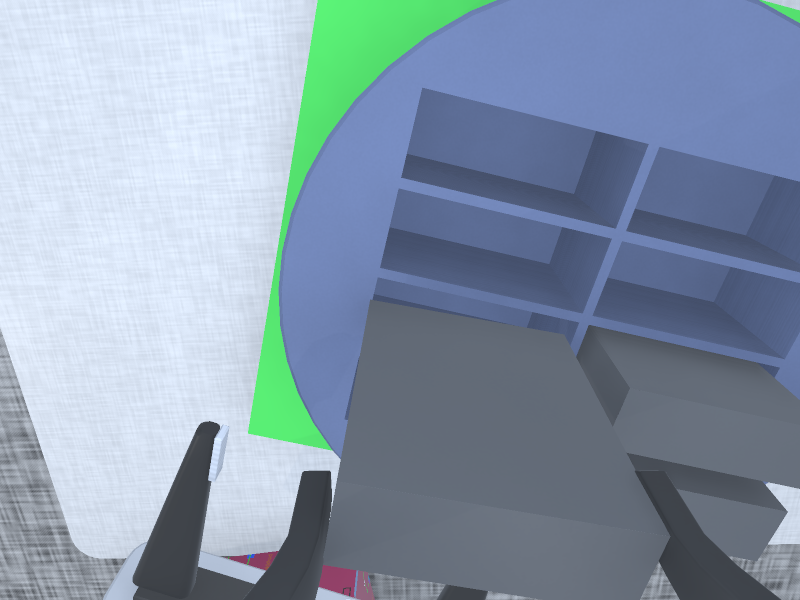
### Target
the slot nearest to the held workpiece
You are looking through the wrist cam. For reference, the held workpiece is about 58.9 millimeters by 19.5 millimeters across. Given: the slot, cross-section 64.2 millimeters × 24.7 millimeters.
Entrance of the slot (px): x=468, y=335
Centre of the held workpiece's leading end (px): x=460, y=345
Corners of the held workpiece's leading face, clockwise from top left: x=370, y=299, x=564, y=334, x=546, y=389, x=359, y=356
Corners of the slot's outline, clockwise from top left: x=377, y=277, x=579, y=322, x=553, y=389, x=361, y=347
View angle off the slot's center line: 27°
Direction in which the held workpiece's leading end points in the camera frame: [0.03, -0.39, 0.92]
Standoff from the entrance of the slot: 7 mm
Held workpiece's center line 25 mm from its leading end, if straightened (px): x=468, y=389
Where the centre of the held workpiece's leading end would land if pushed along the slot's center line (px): x=458, y=335

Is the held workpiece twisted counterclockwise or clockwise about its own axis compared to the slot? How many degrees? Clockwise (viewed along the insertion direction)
3° counterclockwise

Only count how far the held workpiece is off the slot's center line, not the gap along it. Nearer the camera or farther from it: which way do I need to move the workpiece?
Farther from it.

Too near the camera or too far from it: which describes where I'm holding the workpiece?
Too near the camera.

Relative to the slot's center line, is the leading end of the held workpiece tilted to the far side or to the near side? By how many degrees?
0°

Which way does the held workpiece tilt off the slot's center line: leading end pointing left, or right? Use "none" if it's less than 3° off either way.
none

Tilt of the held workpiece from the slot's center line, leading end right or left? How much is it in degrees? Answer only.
1° right

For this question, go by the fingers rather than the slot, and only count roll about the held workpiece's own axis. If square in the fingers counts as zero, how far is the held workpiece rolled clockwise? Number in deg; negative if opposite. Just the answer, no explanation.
10
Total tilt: 1°
